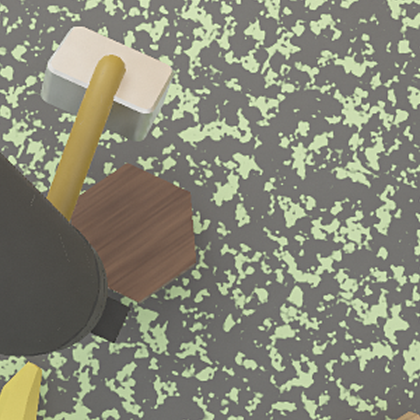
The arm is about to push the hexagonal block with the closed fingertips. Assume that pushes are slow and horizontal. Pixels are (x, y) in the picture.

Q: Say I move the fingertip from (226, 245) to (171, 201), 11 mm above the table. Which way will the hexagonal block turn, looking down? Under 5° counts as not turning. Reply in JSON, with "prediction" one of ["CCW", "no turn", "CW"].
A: {"prediction": "CCW"}
